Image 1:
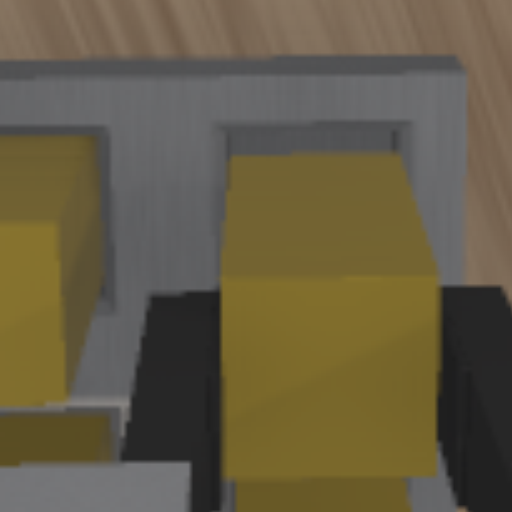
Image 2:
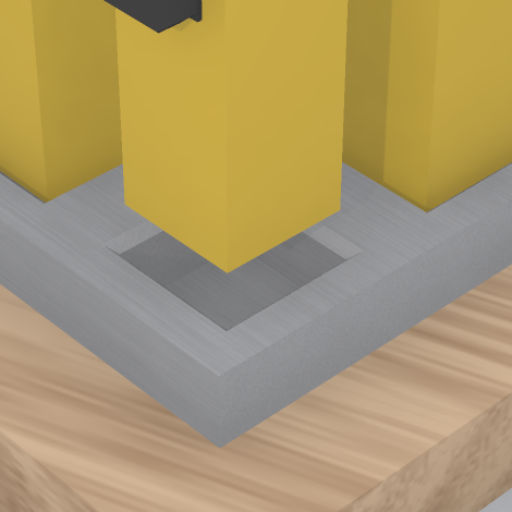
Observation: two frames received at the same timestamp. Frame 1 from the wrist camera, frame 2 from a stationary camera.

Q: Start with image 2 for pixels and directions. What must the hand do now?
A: It's lined up and straight, so push it straight in.
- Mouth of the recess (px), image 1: (313, 218)
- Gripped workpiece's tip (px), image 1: (315, 234)
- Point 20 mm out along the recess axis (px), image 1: (318, 259)
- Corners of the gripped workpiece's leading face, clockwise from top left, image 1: (230, 155), (399, 152), (397, 311), (233, 314)
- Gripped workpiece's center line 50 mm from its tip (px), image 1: (328, 362)
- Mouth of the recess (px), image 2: (232, 247)
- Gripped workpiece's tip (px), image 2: (232, 207)
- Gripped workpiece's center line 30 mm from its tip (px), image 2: (231, 50)
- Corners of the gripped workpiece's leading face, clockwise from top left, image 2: (124, 204), (237, 146), (340, 210), (227, 273)
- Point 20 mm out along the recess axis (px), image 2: (231, 149)
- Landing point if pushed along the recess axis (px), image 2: (232, 247)
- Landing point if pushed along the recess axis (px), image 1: (313, 218)
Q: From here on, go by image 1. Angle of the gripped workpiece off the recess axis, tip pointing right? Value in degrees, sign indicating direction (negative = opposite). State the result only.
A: 0
